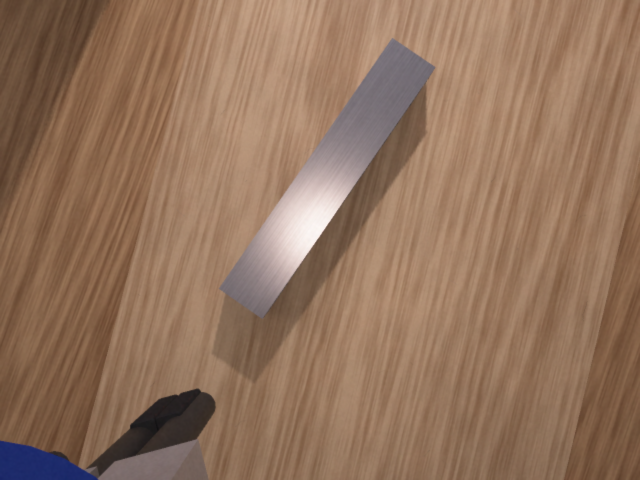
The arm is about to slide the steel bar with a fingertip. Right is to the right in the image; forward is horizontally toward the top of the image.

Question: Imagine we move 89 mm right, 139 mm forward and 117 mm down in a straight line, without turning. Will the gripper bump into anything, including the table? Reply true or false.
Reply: true
